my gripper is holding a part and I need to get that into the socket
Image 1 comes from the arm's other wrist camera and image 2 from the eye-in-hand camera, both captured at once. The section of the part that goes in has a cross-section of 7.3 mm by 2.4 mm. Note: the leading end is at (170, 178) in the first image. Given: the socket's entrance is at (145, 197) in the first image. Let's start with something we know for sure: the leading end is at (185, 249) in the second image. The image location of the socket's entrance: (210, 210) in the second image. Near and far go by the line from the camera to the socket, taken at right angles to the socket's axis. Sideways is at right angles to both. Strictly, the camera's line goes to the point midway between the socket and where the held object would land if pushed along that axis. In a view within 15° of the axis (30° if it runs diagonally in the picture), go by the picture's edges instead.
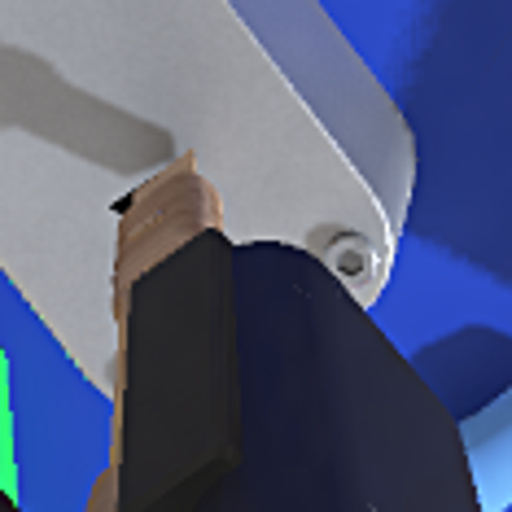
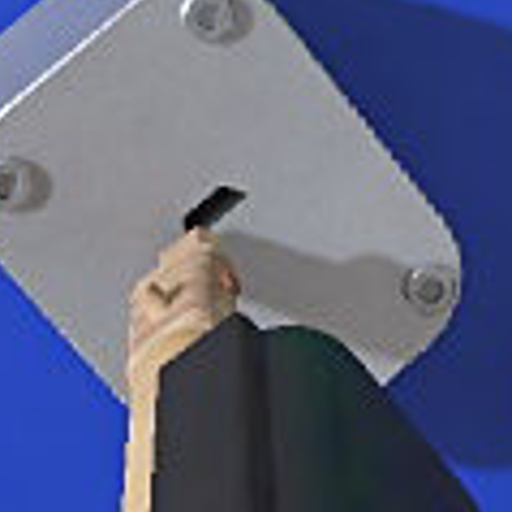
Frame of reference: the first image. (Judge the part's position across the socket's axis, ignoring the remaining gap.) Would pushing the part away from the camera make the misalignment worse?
No

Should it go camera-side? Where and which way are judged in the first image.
No.

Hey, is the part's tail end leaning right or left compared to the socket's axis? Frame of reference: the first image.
right

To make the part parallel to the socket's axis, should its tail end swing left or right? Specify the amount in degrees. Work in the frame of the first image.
9.9 degrees left

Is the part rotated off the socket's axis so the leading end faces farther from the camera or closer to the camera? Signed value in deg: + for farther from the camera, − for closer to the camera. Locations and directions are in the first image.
6.9

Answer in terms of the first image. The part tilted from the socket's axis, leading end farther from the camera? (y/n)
yes
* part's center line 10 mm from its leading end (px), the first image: (170, 218)
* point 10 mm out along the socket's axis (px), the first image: (121, 239)
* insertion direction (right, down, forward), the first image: [0.22, -0.23, 0.95]
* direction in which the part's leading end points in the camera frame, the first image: [0.01, -0.21, 0.98]
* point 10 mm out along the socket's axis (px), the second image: (232, 243)
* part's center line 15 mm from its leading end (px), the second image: (183, 308)
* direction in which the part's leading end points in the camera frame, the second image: [0.01, -0.21, 0.98]
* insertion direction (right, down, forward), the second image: [-0.20, -0.19, 0.96]
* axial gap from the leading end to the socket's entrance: 2.0 mm
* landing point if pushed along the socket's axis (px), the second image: (181, 242)
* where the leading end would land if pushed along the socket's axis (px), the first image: (174, 170)

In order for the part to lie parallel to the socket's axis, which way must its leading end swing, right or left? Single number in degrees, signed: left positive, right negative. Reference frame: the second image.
11.9

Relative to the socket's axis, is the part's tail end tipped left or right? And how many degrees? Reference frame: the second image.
11.9 degrees left
